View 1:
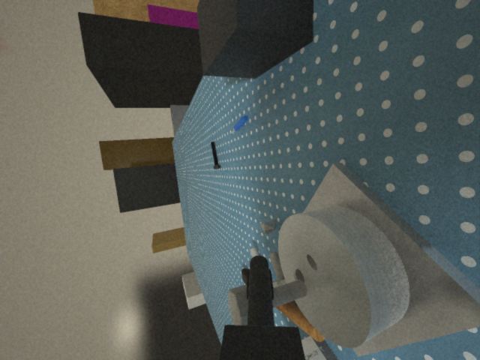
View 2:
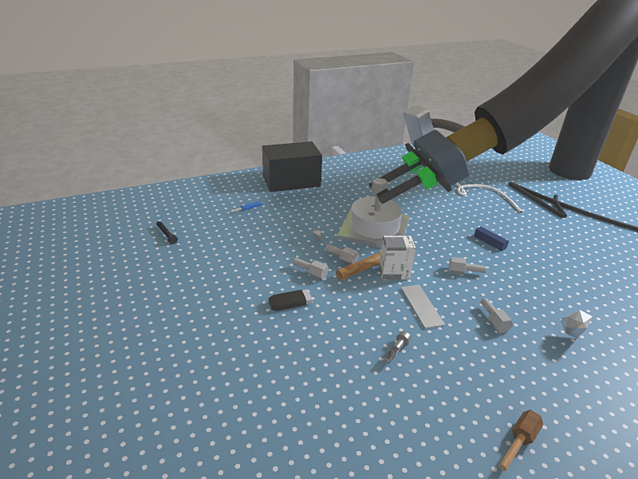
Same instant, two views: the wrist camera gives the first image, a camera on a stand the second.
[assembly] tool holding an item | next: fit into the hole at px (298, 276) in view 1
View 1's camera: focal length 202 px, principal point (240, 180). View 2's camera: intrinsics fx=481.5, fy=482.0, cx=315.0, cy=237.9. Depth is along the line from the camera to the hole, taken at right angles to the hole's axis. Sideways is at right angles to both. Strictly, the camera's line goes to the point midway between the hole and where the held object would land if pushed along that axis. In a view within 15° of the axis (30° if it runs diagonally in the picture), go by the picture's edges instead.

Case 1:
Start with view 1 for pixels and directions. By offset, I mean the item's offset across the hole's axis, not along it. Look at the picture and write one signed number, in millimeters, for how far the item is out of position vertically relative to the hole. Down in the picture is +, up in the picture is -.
+6 mm

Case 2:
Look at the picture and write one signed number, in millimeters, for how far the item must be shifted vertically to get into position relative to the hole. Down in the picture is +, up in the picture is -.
-6 mm

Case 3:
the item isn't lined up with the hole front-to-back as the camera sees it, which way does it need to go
back, away from the camera

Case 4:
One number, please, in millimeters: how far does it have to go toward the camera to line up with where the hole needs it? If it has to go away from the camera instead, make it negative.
-6 mm

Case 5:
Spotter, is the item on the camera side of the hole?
Yes

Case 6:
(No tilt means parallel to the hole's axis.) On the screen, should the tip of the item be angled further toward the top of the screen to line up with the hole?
Yes

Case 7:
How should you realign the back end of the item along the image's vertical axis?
Tilt it down
